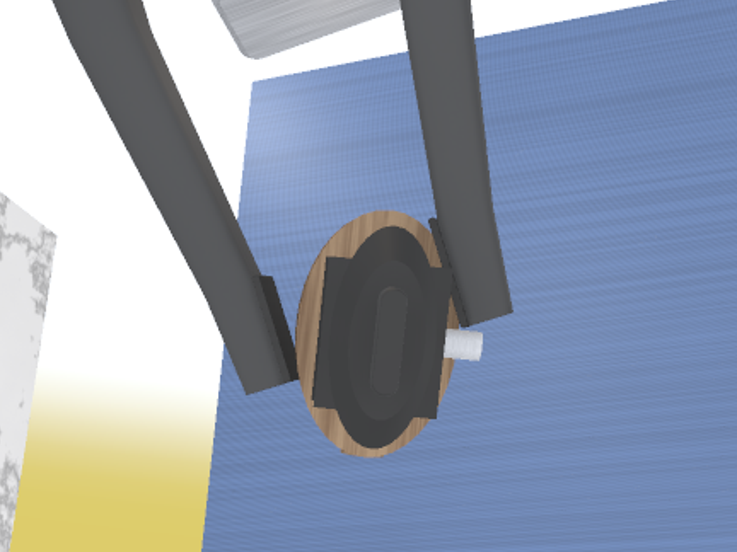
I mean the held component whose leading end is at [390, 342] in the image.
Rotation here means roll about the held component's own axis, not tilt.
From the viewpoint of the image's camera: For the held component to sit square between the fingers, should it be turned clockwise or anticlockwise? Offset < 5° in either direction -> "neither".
anticlockwise
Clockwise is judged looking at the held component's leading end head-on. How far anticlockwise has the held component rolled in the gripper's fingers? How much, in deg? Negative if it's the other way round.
-23.9
